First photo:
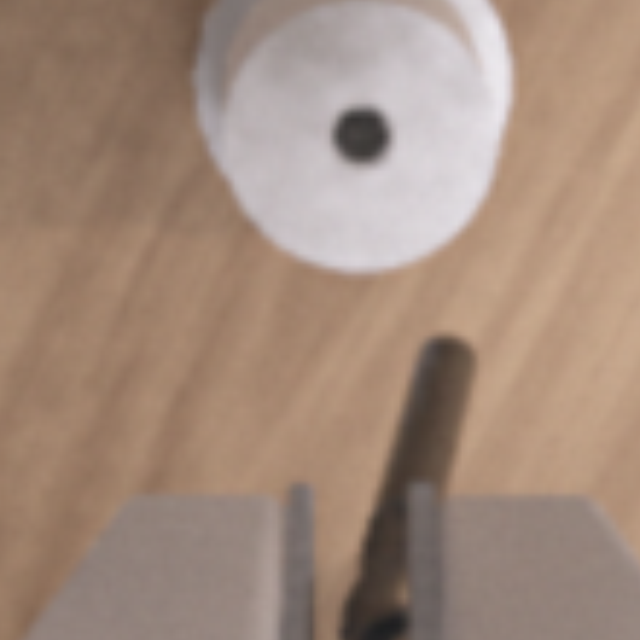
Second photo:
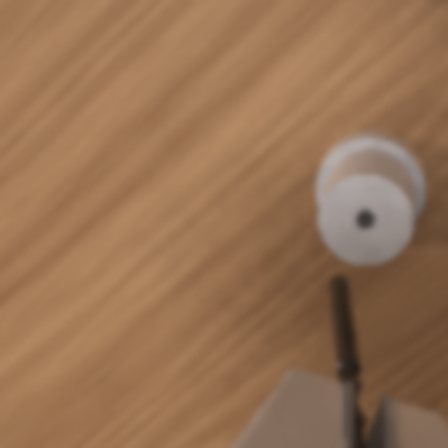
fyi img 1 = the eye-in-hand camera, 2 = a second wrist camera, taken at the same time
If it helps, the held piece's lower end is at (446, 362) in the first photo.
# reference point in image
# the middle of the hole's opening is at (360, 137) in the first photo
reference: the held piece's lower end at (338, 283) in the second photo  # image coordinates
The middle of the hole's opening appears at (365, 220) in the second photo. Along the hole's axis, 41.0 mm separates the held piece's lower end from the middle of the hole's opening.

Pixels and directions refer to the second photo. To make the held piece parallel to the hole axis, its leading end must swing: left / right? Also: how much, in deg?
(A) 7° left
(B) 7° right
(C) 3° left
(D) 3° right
B
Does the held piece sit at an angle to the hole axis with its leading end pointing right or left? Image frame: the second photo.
left
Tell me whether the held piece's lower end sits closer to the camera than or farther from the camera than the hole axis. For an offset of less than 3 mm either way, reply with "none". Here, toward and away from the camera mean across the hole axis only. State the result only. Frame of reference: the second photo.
closer
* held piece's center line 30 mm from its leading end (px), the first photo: (397, 548)
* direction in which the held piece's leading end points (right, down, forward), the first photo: [0.10, -0.34, 0.94]
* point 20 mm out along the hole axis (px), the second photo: (359, 259)
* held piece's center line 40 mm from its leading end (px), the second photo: (354, 416)
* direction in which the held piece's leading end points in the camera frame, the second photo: [-0.06, -0.51, 0.85]
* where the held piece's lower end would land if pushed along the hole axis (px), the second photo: (355, 198)
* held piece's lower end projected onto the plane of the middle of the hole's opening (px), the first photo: (411, 187)
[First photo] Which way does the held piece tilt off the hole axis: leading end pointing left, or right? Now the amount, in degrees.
right, 8°
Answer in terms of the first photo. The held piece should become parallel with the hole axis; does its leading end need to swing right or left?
left
